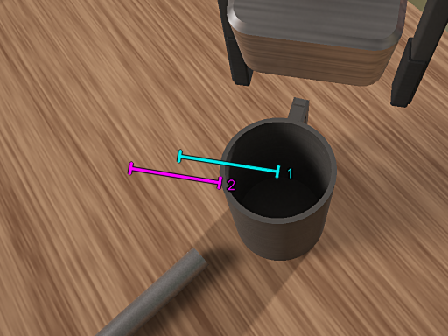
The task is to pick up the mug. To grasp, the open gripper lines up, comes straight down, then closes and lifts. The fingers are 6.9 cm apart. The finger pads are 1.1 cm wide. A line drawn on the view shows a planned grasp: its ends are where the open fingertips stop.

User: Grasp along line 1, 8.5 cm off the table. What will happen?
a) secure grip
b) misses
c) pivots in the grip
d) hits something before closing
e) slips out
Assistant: a
